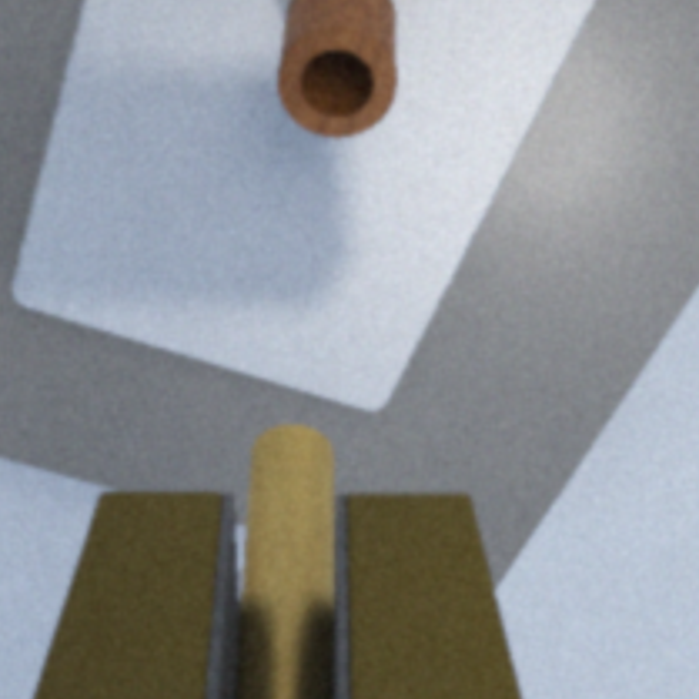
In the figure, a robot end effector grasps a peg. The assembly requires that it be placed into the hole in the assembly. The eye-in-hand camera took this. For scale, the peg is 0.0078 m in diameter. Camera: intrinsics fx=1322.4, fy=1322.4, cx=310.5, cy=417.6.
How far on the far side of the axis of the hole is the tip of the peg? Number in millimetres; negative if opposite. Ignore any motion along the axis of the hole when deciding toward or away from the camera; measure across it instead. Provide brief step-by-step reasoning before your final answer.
Tip at (292, 455), hole at (337, 84)
Gap along the axis ≈ 40.3 mm
Pushed straight in, it lands at (310, 225)
Its miss has a component of 142.7 px away from the camera
Scale that way ≈ 7.94 px/mm
Offset = 142.7 / 7.94 = 18.0 mm
=> +18.0
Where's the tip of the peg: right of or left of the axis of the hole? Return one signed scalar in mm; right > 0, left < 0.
-1.8
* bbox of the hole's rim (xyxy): [300, 49, 374, 117]
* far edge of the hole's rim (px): (334, 117)
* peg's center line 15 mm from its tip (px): (288, 574)
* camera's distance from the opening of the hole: 14.7 cm
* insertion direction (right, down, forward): [0.04, -0.65, 0.76]
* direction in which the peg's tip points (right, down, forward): [0.01, -0.65, 0.76]
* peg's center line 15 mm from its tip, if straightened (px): (282, 573)
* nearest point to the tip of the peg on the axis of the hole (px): (324, 299)
